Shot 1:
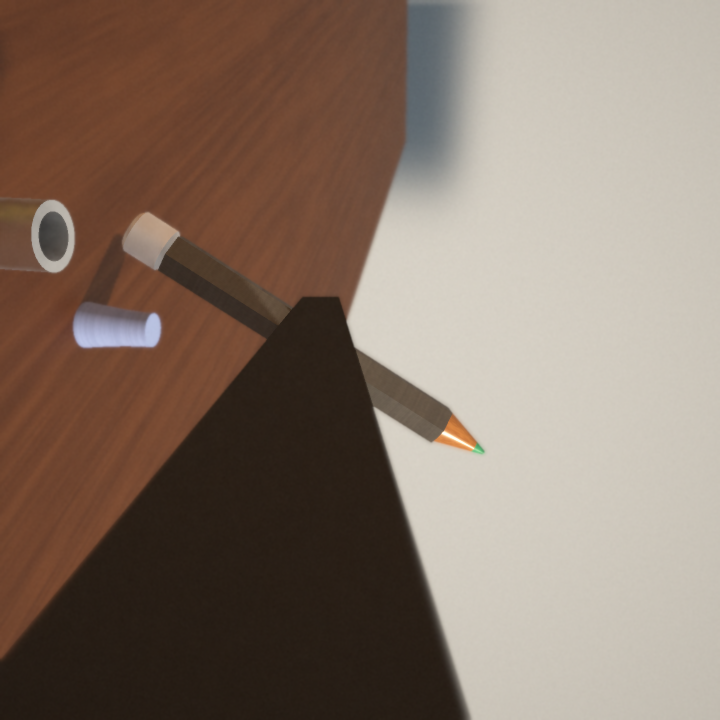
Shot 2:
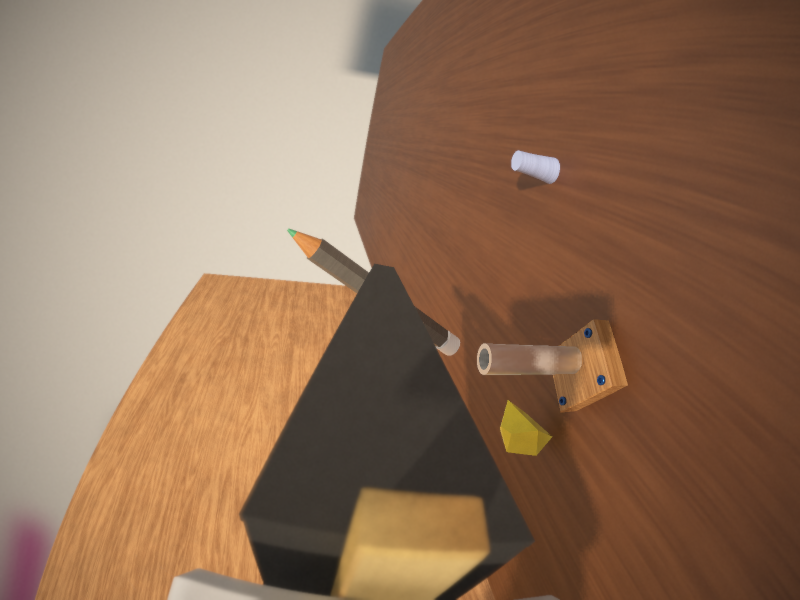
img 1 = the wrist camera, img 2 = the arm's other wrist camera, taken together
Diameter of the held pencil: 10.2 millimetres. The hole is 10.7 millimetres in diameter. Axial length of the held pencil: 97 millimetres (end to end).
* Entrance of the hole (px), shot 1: (54, 236)
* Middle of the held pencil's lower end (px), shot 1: (132, 229)
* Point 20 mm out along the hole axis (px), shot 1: (140, 241)
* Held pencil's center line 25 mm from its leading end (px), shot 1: (229, 290)
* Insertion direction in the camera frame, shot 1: [-0.98, -0.08, 0.15]
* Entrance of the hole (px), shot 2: (484, 359)
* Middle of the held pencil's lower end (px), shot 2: (453, 347)
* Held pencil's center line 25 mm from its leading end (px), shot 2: (418, 322)
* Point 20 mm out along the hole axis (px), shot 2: (446, 357)
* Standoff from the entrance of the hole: 14.2 mm
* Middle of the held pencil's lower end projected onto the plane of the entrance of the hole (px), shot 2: (478, 348)
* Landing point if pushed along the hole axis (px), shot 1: (74, 225)

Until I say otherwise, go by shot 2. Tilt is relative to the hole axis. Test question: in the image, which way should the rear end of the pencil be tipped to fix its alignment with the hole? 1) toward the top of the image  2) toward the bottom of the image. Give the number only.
2

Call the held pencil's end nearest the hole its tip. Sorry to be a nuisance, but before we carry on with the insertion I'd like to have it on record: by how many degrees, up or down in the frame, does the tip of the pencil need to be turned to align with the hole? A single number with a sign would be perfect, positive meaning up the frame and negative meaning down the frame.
+24.0°

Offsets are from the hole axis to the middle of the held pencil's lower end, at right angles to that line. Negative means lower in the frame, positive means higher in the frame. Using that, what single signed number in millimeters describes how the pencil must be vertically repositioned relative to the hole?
-5.3 mm

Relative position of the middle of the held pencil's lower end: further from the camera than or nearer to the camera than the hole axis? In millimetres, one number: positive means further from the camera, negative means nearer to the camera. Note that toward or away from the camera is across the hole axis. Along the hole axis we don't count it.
5.9

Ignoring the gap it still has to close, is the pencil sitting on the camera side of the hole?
No

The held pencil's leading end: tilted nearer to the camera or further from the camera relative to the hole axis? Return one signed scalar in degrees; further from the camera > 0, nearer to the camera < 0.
22.3
